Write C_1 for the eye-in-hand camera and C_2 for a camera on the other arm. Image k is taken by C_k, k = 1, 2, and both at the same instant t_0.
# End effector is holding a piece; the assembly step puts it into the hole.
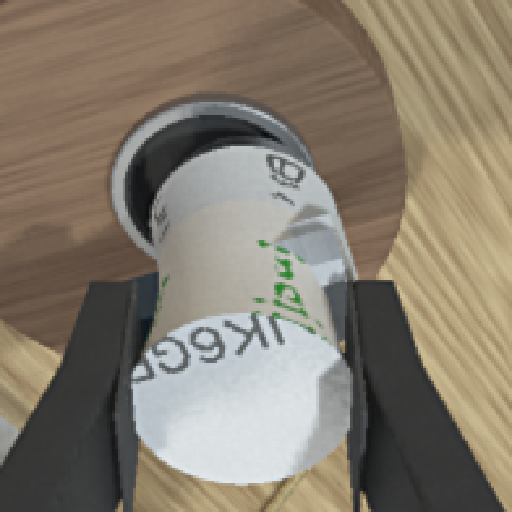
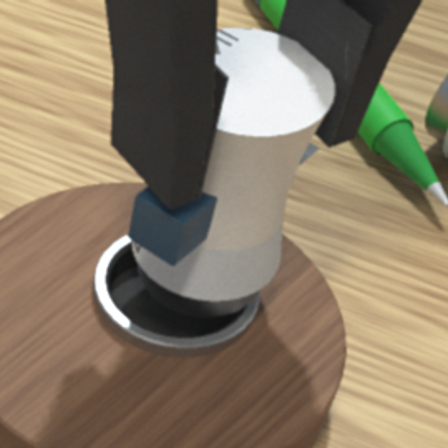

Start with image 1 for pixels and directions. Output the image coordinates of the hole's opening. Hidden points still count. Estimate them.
(214, 194)
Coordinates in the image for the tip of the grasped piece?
(244, 200)
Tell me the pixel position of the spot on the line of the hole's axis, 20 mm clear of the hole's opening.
(211, 261)
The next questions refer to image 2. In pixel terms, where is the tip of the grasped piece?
(199, 273)
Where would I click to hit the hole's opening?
(176, 283)
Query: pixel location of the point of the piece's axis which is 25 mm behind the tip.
(220, 187)
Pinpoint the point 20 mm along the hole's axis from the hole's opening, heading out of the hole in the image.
(192, 216)
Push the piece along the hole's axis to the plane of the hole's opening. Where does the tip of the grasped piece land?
(198, 277)
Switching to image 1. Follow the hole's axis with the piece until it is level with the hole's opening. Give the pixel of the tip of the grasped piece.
(245, 196)
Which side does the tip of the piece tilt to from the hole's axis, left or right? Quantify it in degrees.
0 deg
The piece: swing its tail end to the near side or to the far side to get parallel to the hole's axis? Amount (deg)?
0 deg
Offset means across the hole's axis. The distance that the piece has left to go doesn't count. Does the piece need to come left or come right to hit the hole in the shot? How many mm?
Left, 5.3 mm
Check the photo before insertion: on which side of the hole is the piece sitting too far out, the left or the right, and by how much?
The right, 5.3 mm
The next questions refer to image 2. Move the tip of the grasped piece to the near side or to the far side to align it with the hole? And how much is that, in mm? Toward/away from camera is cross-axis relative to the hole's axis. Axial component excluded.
near side, 3.3 mm
